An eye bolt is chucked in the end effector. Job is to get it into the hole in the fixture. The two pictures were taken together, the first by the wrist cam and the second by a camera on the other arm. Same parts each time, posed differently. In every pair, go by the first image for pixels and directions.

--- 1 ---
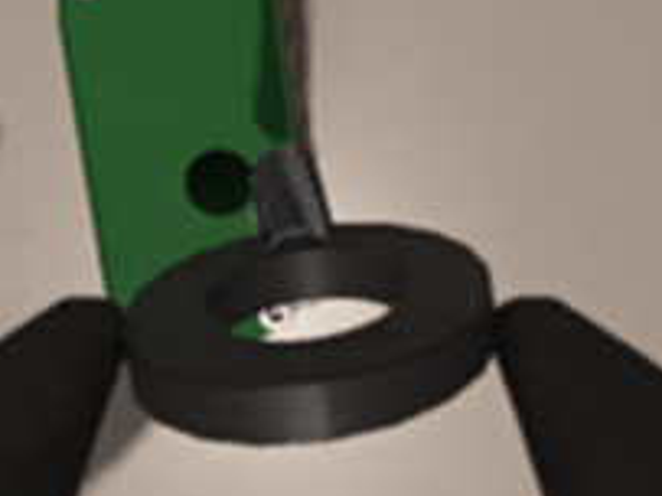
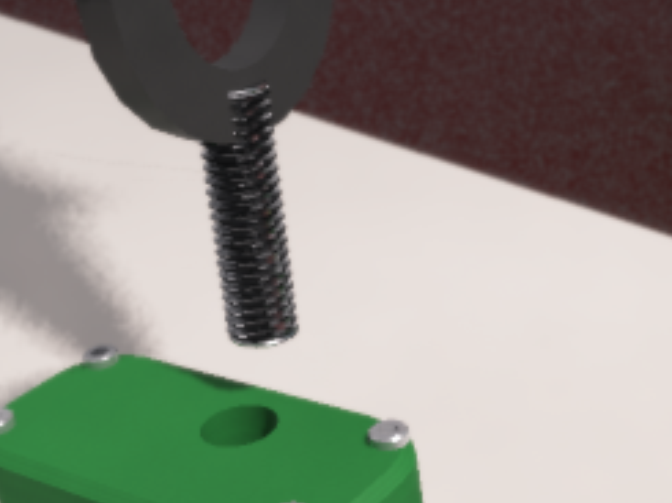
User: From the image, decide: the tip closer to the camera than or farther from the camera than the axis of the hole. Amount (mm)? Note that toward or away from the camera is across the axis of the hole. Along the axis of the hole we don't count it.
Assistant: closer, 5.1 mm
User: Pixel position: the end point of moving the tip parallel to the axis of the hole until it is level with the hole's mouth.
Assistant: [286, 159]
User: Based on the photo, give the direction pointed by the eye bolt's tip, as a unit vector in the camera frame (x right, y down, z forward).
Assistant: [-0.07, -0.21, 0.98]

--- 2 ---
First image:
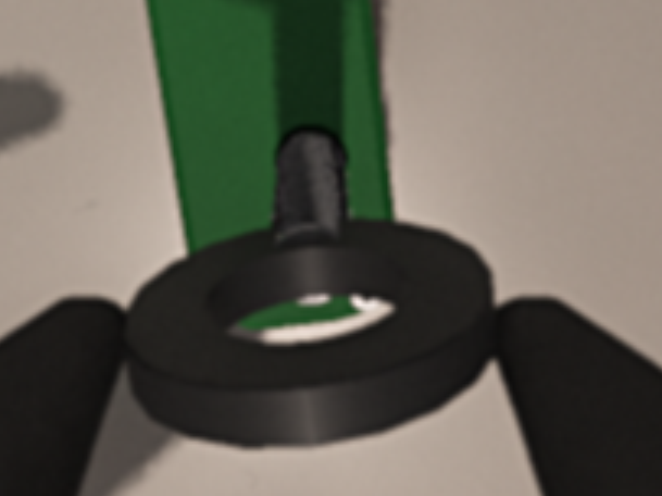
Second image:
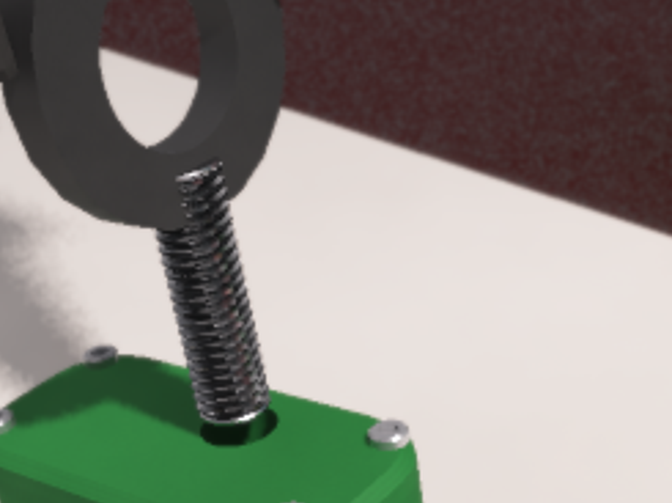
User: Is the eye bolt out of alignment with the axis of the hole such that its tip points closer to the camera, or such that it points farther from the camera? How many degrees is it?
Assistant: 0°
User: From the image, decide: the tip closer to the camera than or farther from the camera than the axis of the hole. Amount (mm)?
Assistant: 0.0 mm
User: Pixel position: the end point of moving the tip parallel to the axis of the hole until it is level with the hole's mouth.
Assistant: [311, 159]
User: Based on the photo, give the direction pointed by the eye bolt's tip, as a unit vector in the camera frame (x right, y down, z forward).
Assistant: [0.00, -0.24, 0.97]

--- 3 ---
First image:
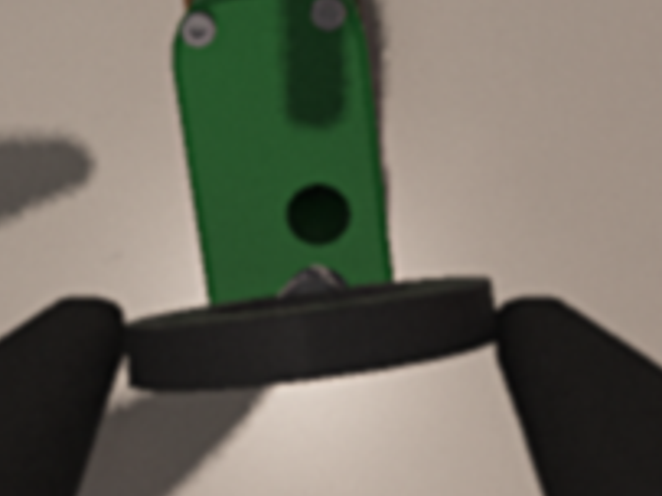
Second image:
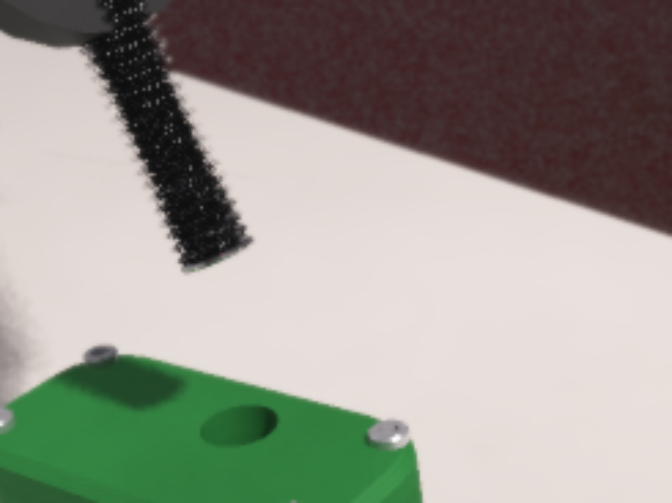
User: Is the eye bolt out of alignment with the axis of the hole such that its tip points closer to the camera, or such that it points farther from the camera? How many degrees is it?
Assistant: farther, 20°
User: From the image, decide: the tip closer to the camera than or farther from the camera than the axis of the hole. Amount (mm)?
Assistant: farther, 3.9 mm
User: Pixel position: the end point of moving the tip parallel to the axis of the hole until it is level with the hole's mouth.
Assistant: [317, 237]
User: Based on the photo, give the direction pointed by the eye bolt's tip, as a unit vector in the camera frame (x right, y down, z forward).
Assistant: [0.02, 0.15, 0.99]

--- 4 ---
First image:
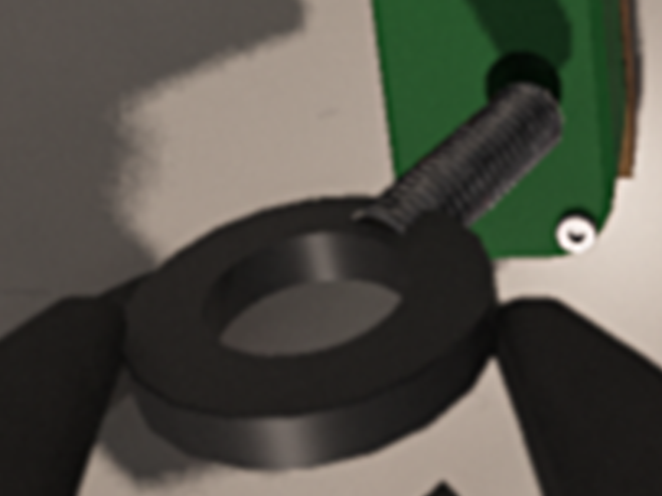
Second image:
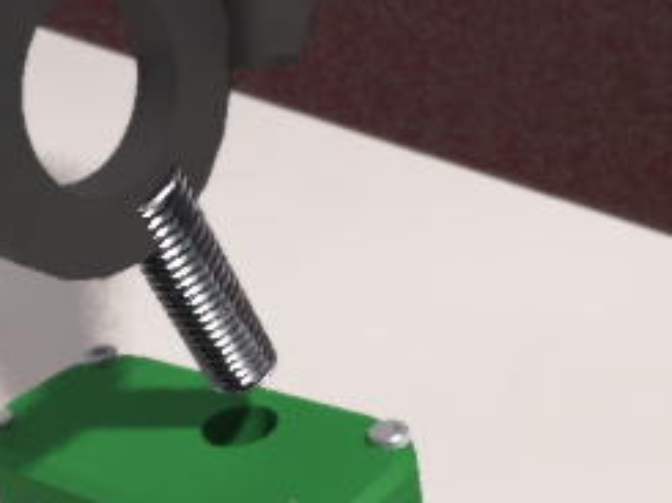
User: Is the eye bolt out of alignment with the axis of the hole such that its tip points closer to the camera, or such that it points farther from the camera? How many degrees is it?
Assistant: closer, 15°
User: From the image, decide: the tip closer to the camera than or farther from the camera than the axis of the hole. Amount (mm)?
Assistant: farther, 0.2 mm
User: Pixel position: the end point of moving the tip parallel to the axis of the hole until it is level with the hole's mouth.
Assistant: [537, 94]
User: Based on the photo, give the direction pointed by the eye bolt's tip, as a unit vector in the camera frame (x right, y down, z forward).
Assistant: [0.61, -0.40, 0.68]
